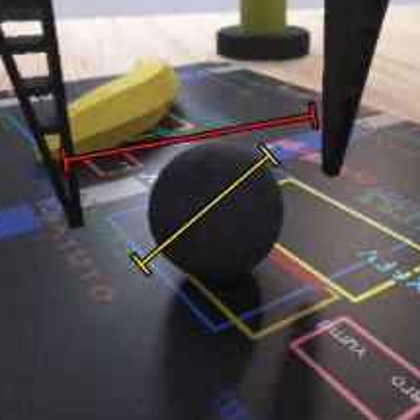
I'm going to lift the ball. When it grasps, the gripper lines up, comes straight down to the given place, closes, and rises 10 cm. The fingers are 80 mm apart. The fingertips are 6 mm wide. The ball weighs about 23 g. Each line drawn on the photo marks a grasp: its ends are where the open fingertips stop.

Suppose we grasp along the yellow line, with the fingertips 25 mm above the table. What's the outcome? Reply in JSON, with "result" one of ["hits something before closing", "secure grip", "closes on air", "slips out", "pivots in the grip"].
{"result": "secure grip"}
